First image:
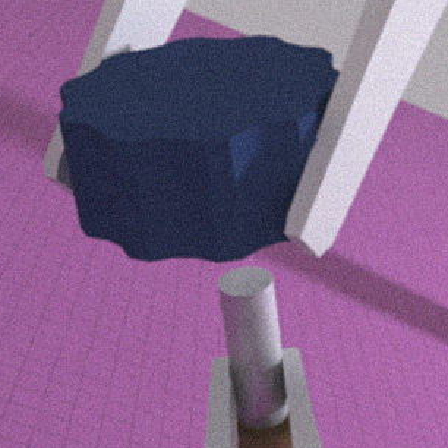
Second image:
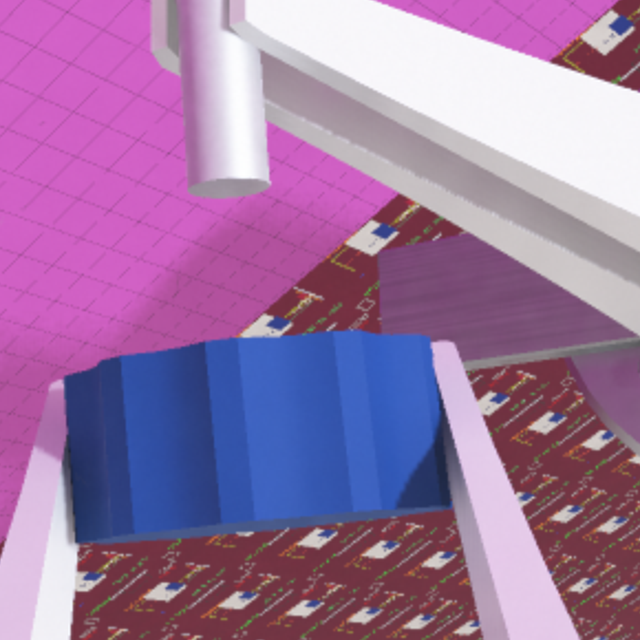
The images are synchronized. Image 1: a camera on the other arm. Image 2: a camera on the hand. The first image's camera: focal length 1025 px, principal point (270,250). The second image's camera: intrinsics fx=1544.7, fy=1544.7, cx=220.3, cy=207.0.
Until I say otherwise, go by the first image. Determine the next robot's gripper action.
Shift the held dial 2 mm right and 4 mm away from the camera. Then slide it straight on.
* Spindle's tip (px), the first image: (245,281)
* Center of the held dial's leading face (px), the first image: (214,193)
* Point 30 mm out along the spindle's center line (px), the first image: (214,53)
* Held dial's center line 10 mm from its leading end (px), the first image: (204,113)
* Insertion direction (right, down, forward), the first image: [0.10, 0.87, 0.49]
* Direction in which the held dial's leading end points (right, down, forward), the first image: [0.08, 0.86, 0.50]
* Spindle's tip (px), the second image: (229,188)
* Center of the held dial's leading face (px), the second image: (250,364)
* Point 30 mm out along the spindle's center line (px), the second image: (253,547)
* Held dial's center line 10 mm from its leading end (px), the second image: (261,481)
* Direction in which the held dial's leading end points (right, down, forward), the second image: [-0.09, -0.97, 0.23]
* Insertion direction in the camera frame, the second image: [-0.07, -0.97, 0.23]
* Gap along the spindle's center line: 15 mm
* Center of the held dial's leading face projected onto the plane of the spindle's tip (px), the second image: (238,199)
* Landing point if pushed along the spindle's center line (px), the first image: (229,298)
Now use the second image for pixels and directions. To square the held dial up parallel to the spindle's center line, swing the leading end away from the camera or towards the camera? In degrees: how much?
0 deg
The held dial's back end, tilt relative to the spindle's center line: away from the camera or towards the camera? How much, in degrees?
0 deg
